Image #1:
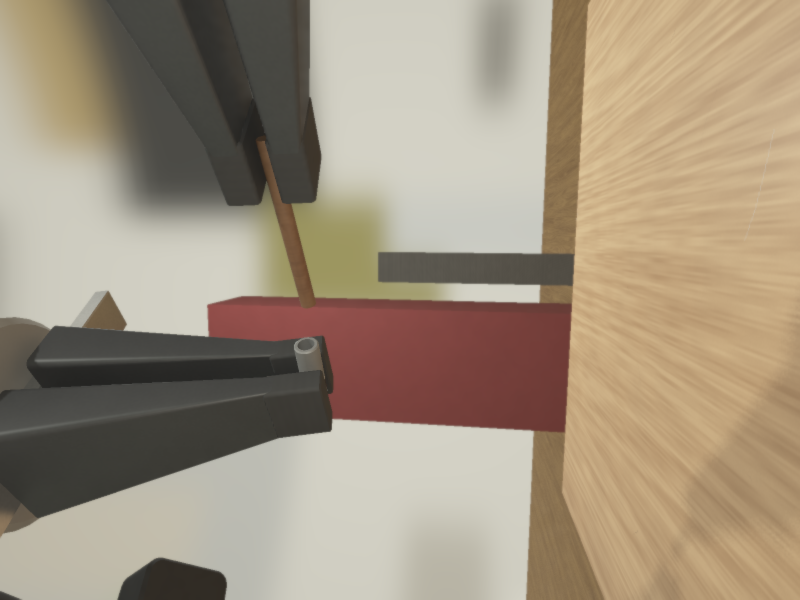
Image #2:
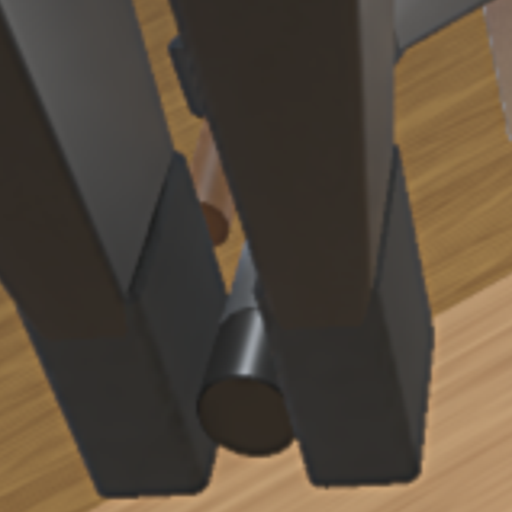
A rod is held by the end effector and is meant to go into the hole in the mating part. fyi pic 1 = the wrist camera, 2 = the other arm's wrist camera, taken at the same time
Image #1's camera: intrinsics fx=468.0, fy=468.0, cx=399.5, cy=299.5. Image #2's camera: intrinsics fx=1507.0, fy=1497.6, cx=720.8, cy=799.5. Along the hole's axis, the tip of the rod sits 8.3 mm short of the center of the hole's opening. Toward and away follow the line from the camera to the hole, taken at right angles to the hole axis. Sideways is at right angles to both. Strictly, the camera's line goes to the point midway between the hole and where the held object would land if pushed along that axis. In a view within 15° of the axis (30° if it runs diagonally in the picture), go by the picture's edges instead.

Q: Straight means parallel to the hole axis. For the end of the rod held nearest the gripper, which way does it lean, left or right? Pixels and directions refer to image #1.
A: left
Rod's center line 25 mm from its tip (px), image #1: (289, 231)
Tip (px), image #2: (202, 224)
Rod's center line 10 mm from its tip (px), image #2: (218, 165)
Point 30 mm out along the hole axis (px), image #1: (288, 259)
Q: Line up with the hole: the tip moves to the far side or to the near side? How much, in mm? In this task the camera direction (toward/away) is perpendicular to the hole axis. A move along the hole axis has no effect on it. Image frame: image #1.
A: Near side, 8.8 mm
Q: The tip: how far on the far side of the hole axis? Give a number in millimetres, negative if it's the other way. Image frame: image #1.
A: 8.8
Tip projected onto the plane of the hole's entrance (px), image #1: (312, 324)
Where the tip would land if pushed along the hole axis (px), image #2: (186, 273)
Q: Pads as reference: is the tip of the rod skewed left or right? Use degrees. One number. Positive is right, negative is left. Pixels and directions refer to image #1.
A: 3
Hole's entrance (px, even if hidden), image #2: (290, 253)
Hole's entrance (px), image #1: (306, 344)
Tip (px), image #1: (308, 303)
